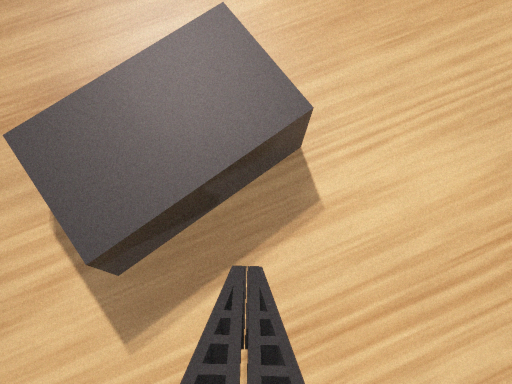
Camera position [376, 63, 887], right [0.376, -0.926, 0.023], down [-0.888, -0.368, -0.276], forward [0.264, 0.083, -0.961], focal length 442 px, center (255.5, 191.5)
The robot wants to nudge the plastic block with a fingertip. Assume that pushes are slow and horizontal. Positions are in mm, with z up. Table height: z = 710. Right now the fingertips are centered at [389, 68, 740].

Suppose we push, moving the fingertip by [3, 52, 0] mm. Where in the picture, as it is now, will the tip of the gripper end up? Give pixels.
[109, 210]

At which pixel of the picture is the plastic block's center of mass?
[169, 141]

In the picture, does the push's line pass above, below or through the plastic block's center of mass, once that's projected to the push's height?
Below it

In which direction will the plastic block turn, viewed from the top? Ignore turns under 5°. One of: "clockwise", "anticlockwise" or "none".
clockwise

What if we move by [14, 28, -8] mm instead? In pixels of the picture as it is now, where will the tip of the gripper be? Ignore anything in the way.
[188, 211]

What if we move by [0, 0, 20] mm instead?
[247, 268]

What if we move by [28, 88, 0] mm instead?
[51, 110]
